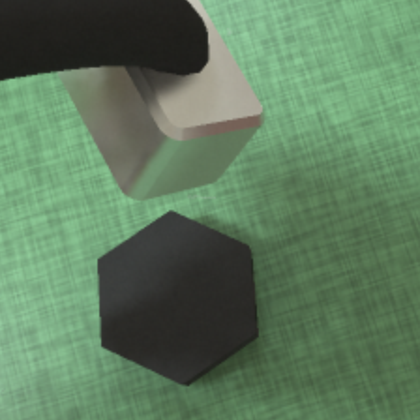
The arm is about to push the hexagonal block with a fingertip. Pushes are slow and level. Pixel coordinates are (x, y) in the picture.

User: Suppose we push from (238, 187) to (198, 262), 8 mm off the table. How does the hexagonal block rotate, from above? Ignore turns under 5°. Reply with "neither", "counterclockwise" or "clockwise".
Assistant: neither
